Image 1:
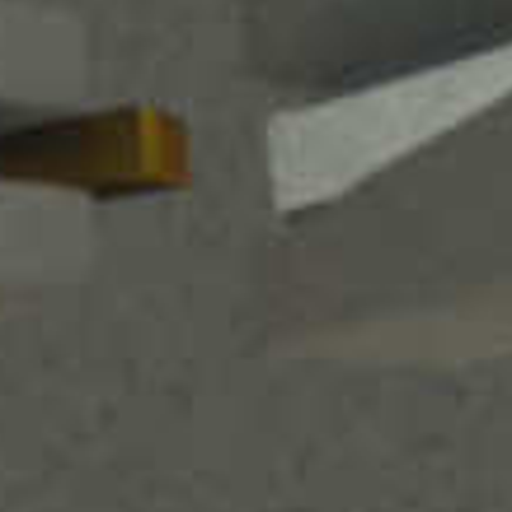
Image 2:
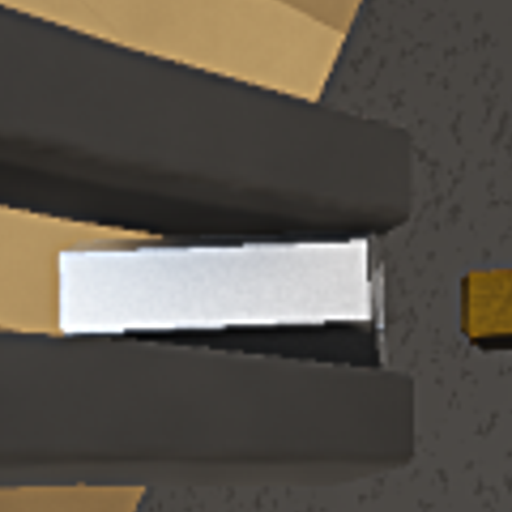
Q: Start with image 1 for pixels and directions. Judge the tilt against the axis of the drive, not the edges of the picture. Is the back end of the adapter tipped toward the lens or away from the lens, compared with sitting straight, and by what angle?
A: Toward the lens, 6.2°

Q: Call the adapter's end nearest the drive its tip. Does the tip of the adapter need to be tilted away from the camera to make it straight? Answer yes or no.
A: no

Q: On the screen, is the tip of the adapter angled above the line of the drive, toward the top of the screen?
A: No

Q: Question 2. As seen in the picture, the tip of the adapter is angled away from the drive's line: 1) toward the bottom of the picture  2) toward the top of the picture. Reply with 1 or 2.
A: 1

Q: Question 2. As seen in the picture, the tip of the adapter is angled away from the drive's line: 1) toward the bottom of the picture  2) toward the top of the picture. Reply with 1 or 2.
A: 1

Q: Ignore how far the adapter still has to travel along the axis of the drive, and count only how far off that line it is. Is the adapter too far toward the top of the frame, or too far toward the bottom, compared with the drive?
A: Too far toward the bottom

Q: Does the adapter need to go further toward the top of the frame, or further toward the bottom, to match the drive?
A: Further toward the top

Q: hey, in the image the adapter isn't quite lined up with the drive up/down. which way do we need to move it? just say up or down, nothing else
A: up

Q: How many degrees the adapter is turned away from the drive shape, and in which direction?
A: 27.1° clockwise

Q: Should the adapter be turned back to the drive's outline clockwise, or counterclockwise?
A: counterclockwise

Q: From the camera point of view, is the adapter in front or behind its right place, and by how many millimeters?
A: Behind, 5.9 mm
